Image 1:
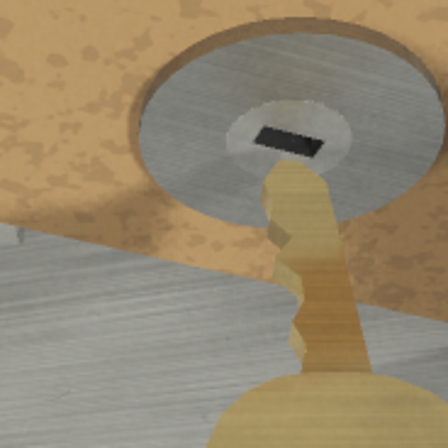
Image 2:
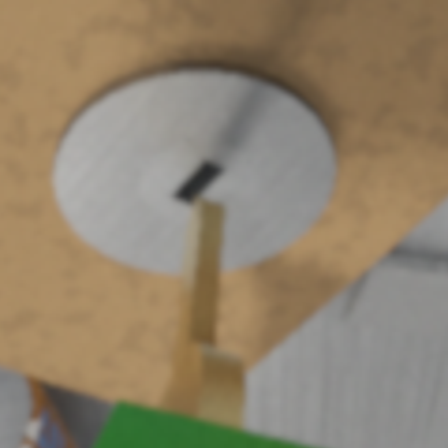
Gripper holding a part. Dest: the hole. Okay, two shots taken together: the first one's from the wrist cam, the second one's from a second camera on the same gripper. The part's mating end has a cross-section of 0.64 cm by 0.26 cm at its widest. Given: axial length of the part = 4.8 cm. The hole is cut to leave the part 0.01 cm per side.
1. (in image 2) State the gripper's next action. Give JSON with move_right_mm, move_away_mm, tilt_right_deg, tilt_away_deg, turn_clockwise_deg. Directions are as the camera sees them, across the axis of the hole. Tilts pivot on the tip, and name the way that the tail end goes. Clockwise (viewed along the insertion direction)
{"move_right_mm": -0.6, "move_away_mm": -0.5, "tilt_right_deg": 7, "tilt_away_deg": 7, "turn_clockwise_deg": 17}
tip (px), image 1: (286, 170)
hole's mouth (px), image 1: (288, 141)
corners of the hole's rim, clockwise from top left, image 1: (263, 125), (325, 140), (313, 157), (252, 142)
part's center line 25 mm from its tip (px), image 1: (329, 381)
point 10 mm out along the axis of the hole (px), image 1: (294, 223)
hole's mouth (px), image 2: (197, 183)
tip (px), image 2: (205, 205)
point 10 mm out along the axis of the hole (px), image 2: (204, 251)
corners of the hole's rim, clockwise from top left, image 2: (204, 158), (226, 169), (191, 206), (169, 196)
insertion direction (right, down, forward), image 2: [-0.14, -0.77, 0.63]
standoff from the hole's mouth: 3.0 mm
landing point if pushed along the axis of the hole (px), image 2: (203, 185)
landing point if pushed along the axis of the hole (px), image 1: (285, 146)
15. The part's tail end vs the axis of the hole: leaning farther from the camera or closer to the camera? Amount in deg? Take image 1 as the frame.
closer, 8.3°
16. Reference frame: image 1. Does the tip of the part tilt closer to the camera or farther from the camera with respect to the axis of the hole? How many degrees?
farther, 8.3°
